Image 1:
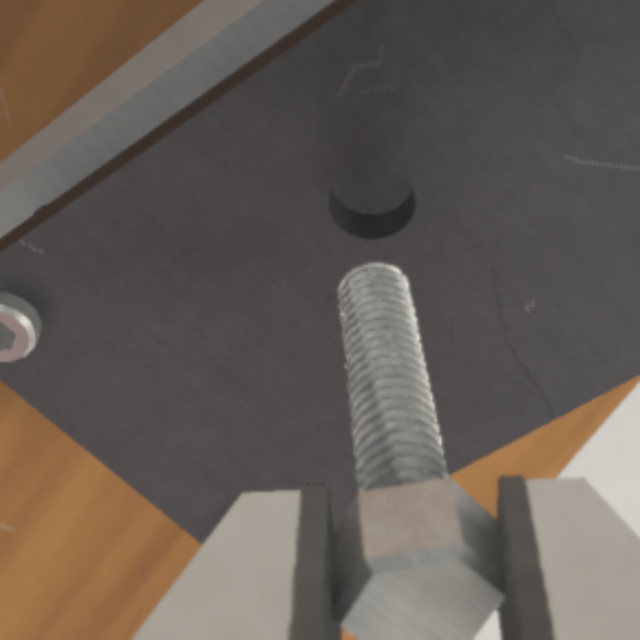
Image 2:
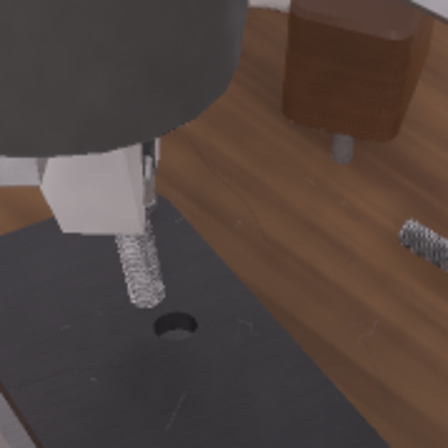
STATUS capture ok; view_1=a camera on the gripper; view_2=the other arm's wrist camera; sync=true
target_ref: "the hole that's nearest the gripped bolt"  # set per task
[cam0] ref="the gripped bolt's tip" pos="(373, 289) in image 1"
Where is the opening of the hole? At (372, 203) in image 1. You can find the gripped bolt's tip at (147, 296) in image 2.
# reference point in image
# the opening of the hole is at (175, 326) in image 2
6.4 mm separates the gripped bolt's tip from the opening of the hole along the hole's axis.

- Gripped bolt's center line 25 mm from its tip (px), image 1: (417, 571)
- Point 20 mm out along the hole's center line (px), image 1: (372, 367)
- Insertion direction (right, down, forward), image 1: [-0.01, -0.45, 0.89]
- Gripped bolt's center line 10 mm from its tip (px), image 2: (137, 252)
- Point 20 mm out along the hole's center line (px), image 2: (165, 230)
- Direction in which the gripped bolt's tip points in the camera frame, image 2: [0.11, 0.62, 0.78]
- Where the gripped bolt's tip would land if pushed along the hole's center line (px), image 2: (151, 325)
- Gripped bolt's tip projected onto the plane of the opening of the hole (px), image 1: (373, 243)

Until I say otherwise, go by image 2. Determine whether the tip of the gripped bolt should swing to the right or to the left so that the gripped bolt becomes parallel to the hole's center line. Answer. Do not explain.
Left

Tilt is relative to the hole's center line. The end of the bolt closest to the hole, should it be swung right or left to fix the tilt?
It should be swung left.

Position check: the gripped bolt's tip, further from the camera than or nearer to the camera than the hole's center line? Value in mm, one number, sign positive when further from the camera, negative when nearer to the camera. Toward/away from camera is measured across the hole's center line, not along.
0.9

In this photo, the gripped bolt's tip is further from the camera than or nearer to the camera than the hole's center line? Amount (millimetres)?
Further, 0.9 mm

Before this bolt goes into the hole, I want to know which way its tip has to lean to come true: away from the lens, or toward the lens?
Toward the lens

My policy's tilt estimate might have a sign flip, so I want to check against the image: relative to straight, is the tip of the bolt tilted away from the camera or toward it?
The tip is tilted away from the camera.

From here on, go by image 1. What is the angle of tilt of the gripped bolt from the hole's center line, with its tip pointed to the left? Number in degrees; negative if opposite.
6

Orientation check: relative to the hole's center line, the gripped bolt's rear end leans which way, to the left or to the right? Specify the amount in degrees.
Right, 6°

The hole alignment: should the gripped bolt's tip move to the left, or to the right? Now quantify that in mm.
Left, 0.1 mm

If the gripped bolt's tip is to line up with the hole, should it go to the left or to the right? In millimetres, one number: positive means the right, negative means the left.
-0.1
